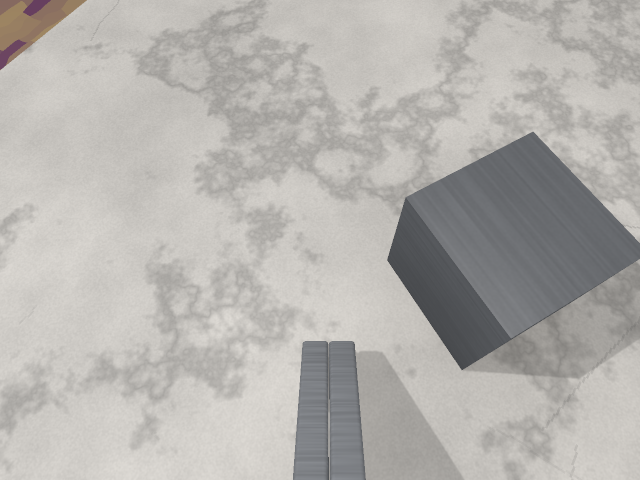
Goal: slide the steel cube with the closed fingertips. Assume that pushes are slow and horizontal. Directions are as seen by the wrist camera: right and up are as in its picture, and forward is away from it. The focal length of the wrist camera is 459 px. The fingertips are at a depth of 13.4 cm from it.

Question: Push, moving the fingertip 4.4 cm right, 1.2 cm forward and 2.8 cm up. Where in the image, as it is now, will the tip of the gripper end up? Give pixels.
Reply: (465, 258)

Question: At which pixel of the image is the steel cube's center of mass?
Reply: (495, 257)

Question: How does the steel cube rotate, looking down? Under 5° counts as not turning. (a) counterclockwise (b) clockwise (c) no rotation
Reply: b

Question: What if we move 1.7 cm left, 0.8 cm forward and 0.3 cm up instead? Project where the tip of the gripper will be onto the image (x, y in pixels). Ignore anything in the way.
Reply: (273, 340)

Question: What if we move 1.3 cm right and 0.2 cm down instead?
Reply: (372, 361)
